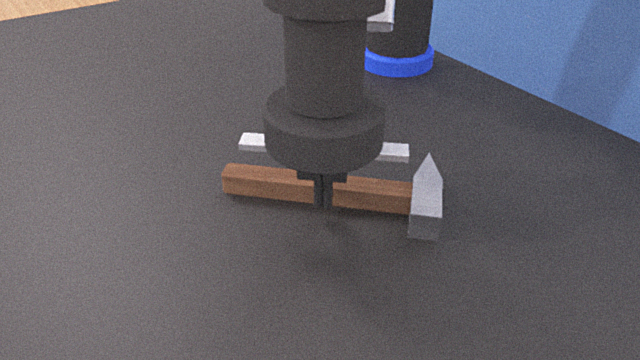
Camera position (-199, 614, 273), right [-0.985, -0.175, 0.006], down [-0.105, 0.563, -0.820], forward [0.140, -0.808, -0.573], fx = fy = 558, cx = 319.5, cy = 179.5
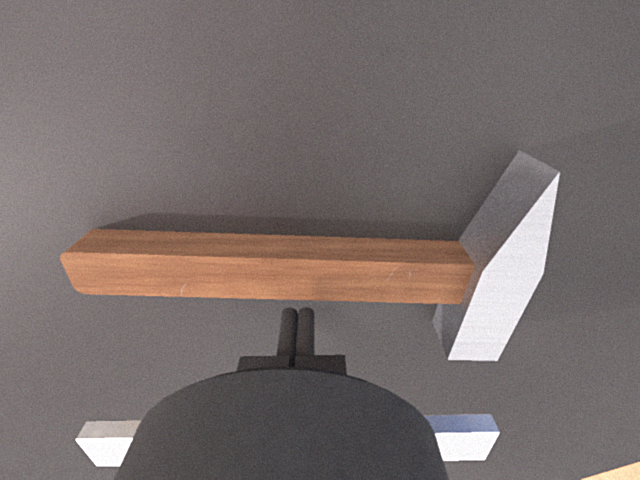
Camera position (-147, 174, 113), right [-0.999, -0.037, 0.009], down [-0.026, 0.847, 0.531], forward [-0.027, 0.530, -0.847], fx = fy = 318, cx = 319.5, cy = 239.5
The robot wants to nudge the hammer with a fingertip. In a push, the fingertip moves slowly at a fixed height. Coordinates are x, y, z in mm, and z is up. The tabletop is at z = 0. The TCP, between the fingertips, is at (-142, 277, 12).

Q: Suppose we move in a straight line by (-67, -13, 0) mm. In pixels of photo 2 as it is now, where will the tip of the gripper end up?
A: (455, 298)

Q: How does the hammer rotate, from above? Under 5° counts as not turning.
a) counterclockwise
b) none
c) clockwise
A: b
